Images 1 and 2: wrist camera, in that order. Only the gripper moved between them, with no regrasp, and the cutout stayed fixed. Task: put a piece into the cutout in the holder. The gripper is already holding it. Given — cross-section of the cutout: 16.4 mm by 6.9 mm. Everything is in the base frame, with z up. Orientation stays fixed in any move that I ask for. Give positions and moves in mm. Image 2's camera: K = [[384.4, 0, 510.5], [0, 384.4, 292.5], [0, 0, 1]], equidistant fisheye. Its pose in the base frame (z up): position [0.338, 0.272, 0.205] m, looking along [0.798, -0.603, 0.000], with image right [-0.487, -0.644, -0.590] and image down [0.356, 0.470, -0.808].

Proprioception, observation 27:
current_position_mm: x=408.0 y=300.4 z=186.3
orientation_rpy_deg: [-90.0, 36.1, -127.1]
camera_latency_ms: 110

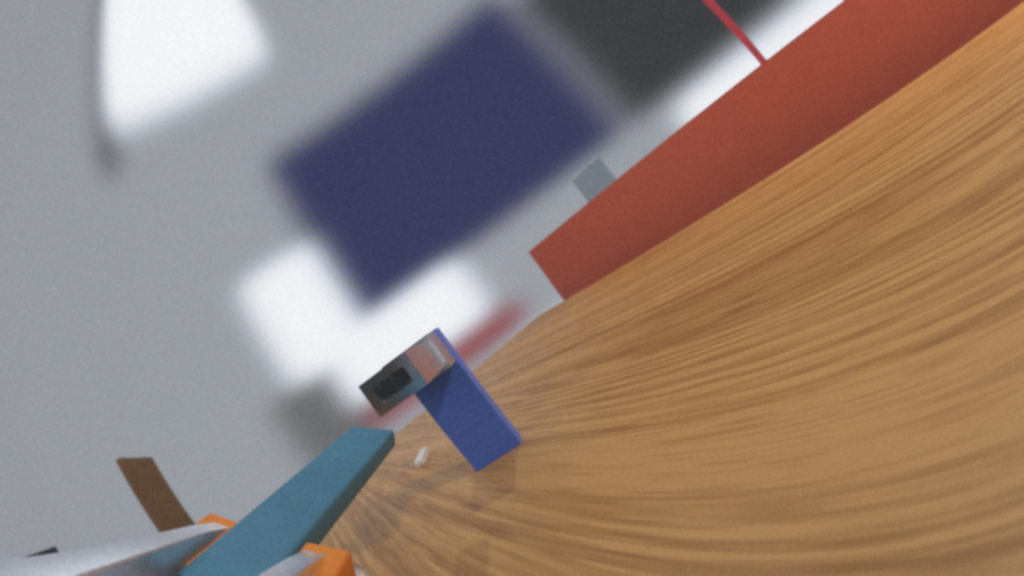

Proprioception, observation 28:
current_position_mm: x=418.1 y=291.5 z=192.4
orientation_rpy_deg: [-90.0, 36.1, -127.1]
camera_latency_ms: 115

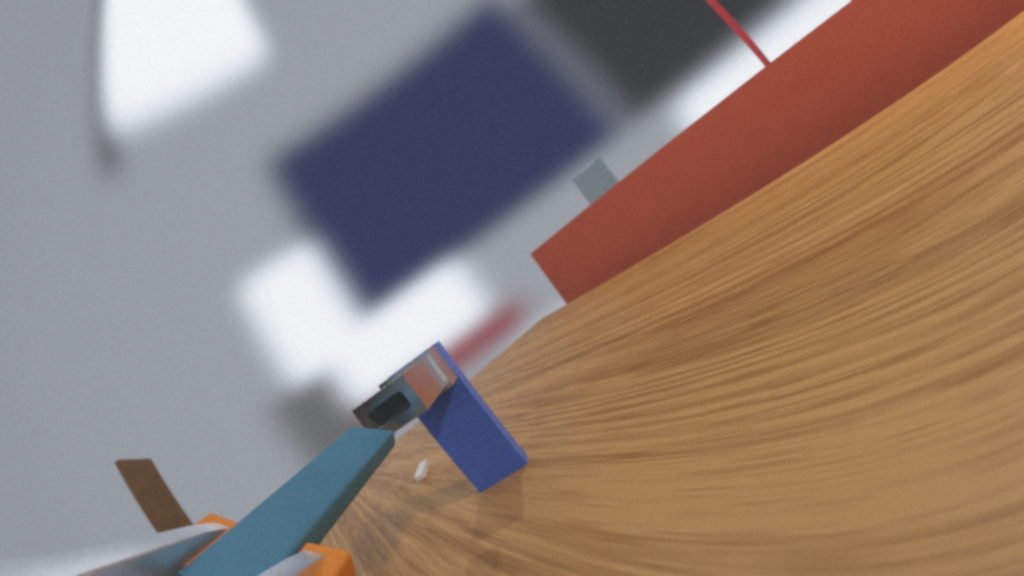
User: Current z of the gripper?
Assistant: 192.4 mm
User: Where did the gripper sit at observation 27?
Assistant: x=408.0 y=300.4 z=186.3
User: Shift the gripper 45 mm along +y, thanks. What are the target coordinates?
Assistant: x=418.1 y=336.5 z=192.4
